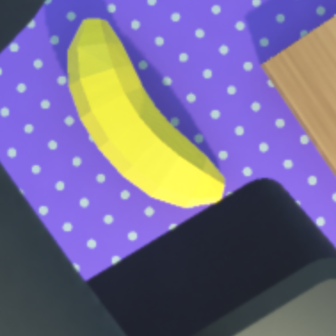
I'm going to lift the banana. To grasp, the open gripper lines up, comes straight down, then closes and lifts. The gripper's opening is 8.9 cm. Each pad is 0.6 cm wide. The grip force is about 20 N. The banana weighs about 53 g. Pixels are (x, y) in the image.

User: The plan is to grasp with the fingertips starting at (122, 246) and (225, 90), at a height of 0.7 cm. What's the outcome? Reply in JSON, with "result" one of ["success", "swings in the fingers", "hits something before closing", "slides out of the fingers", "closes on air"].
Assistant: {"result": "success"}
